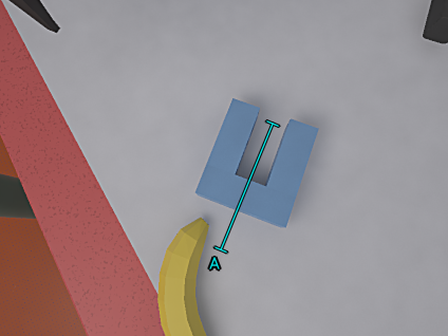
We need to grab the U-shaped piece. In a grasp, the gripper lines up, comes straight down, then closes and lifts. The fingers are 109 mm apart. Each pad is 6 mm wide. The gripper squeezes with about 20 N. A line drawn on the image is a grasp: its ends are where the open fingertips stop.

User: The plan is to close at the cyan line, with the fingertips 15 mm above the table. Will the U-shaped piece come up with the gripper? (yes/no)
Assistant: yes
